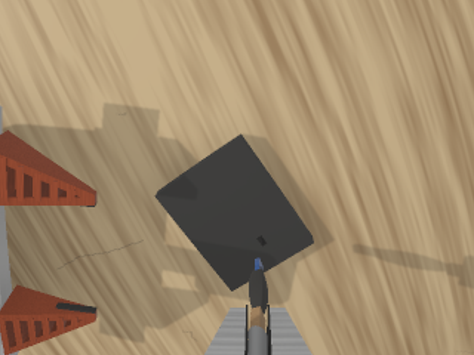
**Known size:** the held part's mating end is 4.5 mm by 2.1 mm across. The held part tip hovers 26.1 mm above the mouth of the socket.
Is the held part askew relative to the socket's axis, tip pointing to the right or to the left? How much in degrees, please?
1 deg right
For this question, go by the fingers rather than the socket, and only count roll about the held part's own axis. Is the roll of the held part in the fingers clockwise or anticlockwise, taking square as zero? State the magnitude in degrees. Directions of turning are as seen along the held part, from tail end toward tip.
Unclear from this view: somewhere between 4 deg anticlockwise and 44 deg anticlockwise. A closer look or another angle would help.
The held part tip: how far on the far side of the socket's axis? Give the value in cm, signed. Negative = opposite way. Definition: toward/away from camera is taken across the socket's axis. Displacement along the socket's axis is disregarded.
-0.24
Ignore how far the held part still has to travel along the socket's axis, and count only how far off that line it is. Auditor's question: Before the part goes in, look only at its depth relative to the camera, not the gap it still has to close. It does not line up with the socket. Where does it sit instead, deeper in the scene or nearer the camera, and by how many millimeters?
Nearer the camera, 2.4 mm
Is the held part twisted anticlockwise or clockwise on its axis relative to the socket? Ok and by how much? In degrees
Unclear from this view: somewhere between 20 deg clockwise and 20 deg anticlockwise. I'd look again from closer, or from another side.
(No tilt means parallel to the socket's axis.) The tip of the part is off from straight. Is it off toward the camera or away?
toward
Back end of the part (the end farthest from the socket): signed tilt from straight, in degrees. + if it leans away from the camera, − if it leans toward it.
2°
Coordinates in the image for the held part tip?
[258, 262]
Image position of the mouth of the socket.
[261, 241]
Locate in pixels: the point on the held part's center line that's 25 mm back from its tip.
[258, 296]
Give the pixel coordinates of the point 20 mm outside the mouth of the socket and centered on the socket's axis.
[262, 260]
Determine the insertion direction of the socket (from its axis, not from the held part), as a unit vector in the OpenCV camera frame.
[0.00, -0.42, 0.91]
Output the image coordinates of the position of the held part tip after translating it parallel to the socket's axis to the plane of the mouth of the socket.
[258, 236]
